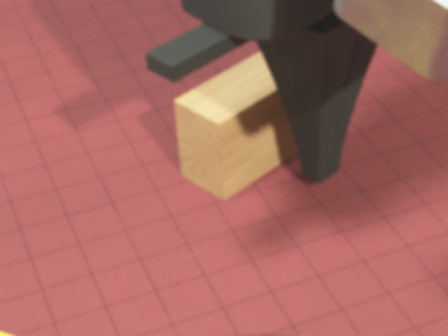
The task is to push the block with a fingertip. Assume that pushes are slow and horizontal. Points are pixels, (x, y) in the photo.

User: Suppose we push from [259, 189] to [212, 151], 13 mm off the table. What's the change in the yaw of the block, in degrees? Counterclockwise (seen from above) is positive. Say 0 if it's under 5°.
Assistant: -28

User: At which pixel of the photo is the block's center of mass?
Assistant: [248, 120]

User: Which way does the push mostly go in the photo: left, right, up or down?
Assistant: left
